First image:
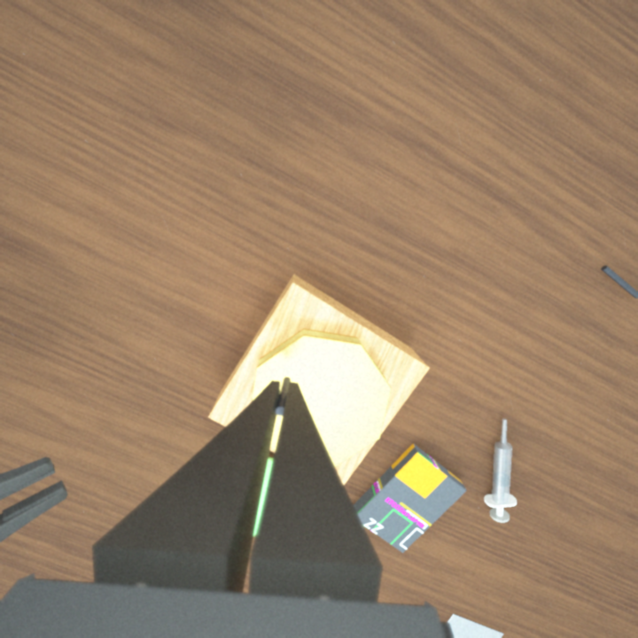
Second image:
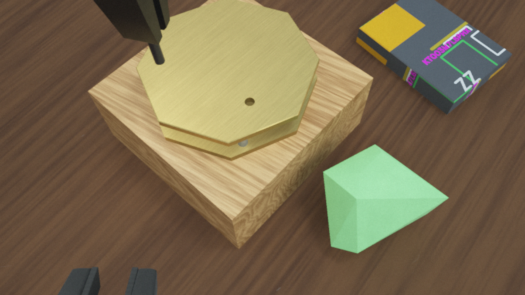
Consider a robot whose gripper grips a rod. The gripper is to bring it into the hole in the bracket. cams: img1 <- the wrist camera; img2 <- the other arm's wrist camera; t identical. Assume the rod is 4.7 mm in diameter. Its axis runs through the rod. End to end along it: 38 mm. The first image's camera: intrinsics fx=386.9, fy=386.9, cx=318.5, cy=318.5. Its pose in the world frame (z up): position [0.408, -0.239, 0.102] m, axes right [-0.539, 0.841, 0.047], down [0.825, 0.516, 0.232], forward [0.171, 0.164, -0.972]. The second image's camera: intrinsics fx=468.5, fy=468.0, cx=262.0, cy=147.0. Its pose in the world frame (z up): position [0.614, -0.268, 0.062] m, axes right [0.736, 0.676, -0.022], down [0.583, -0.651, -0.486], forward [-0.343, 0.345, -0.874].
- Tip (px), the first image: [287, 380]
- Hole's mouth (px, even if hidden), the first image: [286, 427]
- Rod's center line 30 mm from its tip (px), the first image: [282, 403]
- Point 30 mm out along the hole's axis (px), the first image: [284, 454]
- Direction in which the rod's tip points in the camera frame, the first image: [0.00, -0.23, 0.97]
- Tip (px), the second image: [159, 60]
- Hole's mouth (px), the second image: [249, 101]
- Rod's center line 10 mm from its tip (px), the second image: [154, 46]
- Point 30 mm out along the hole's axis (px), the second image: [246, 61]
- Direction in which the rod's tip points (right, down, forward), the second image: [0.03, 0.45, 0.89]
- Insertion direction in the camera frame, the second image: [0.02, 0.49, 0.87]
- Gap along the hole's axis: 21 mm
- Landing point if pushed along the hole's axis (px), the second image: [168, 88]
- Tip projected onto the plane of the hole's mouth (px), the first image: [288, 367]

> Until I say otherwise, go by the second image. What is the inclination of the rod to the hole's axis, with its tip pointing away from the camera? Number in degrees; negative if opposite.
2

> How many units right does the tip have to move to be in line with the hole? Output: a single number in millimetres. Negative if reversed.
37

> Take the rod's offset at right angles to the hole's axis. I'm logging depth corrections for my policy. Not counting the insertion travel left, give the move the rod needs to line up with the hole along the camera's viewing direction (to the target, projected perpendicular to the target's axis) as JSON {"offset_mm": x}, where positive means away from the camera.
{"offset_mm": -17}

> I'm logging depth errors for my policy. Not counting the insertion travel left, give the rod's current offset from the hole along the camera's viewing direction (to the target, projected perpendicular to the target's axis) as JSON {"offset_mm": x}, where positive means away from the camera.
{"offset_mm": 17}
